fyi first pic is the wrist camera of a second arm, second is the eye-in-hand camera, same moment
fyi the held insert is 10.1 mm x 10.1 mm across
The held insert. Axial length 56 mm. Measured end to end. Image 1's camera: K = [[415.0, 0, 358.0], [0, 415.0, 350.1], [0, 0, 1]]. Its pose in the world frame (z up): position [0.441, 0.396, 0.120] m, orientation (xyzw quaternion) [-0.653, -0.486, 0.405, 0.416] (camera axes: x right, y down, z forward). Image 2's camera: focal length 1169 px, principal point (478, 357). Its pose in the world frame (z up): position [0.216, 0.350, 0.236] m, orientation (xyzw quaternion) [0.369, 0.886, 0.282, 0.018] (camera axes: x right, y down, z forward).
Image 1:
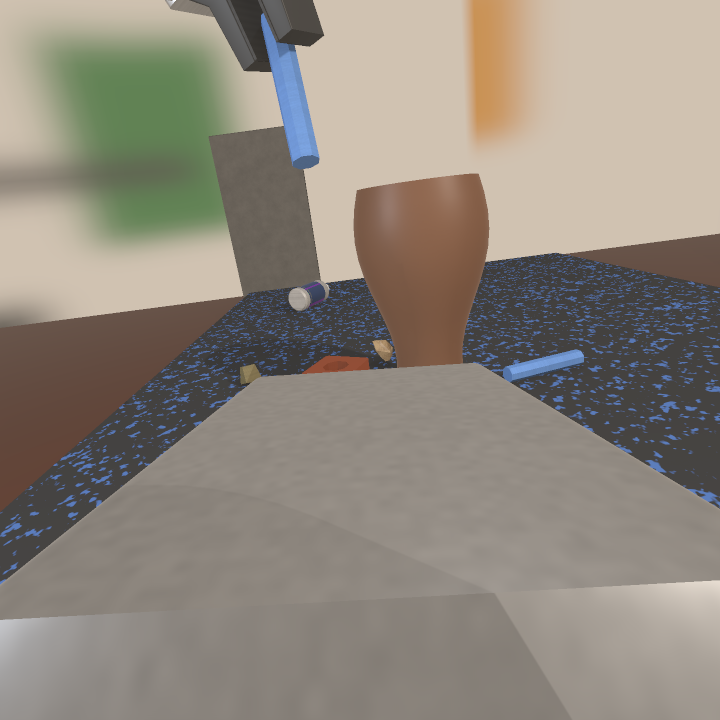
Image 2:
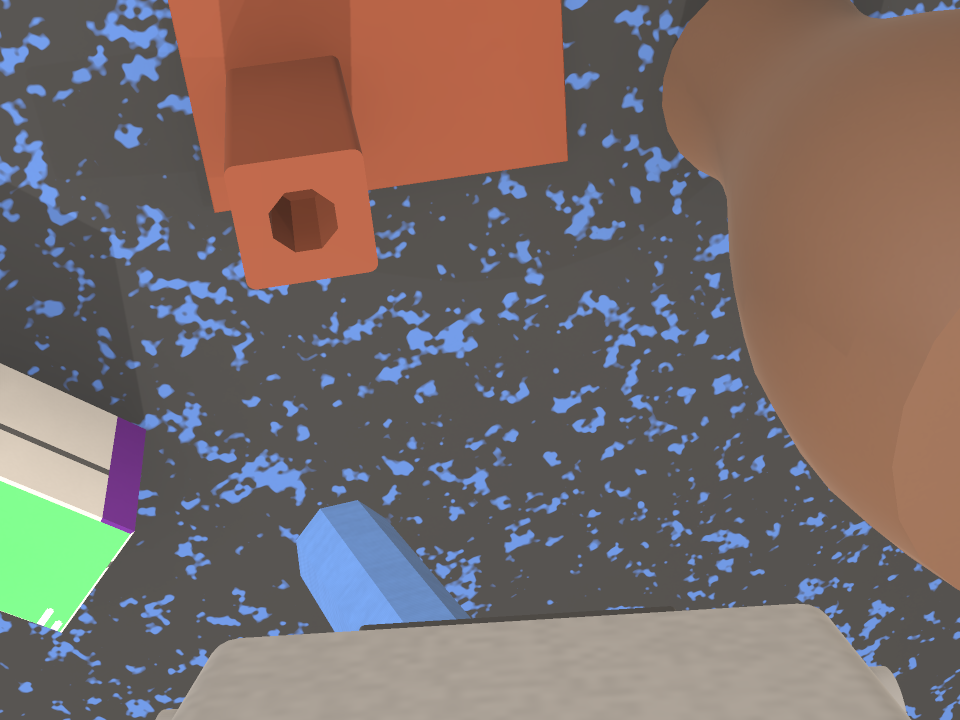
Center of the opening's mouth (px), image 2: (303, 221)
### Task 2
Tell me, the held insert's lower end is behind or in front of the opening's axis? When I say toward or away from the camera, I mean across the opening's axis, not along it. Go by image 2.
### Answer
Behind
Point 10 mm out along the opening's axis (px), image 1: (332, 344)
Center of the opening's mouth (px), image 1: (335, 365)
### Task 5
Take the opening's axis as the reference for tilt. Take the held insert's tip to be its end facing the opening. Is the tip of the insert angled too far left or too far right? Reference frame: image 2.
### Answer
Too far left
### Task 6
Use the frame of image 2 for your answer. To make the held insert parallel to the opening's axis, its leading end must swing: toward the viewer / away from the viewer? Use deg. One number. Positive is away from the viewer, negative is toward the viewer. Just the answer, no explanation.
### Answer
-14
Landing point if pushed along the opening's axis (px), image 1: (337, 365)
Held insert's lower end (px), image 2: (343, 547)
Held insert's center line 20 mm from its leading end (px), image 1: (294, 110)
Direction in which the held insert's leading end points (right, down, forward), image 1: [0.22, 0.98, 0.00]
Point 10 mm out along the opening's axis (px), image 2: (306, 247)
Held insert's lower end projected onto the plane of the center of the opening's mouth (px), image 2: (304, 225)
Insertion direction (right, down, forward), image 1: [0.13, 0.94, 0.33]
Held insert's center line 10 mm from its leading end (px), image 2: (372, 586)
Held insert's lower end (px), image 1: (306, 162)
